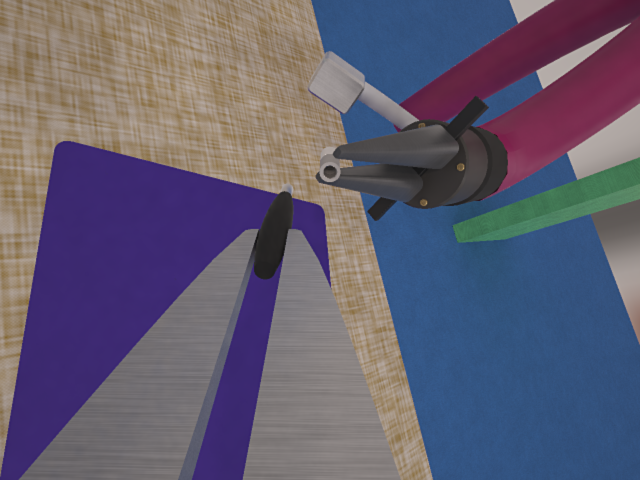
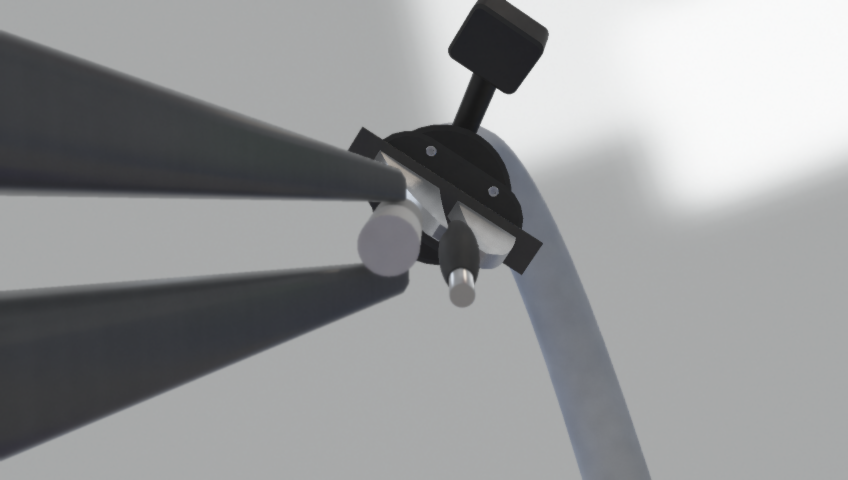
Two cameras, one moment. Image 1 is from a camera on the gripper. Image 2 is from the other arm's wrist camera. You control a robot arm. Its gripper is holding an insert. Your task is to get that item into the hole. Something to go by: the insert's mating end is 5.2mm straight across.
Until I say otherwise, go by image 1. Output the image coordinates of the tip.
(287, 189)

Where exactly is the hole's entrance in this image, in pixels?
(329, 172)

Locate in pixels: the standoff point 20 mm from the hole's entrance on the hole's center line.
(330, 189)

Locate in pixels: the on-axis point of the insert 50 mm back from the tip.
(272, 241)

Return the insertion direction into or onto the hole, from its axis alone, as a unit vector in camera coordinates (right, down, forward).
[0.02, -0.49, 0.87]

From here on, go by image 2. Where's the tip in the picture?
(462, 295)

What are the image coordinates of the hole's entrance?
(397, 221)

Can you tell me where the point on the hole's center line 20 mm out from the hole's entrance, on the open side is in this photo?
(402, 207)

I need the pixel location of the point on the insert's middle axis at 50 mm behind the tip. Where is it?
(457, 241)

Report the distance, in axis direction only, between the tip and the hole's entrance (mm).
4 mm

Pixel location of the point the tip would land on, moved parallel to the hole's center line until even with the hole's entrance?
(463, 301)

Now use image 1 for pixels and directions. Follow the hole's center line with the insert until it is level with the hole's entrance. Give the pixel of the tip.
(288, 185)

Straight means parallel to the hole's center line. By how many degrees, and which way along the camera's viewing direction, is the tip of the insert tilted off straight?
2° away from the camera

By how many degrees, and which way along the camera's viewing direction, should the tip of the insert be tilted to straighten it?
2° toward the camera

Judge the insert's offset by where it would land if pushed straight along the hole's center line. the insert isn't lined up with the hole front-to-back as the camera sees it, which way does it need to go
forward, toward the camera

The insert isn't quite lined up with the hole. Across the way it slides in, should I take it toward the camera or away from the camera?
toward

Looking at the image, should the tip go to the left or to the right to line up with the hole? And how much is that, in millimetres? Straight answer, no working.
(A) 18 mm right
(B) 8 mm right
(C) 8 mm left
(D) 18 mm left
A

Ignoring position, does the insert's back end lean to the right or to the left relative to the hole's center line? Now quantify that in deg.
0 degrees

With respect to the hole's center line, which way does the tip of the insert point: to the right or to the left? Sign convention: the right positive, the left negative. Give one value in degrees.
0

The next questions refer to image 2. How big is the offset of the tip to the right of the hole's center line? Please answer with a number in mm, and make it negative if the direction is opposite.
+12

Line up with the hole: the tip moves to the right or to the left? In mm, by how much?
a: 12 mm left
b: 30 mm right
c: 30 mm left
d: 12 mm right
a
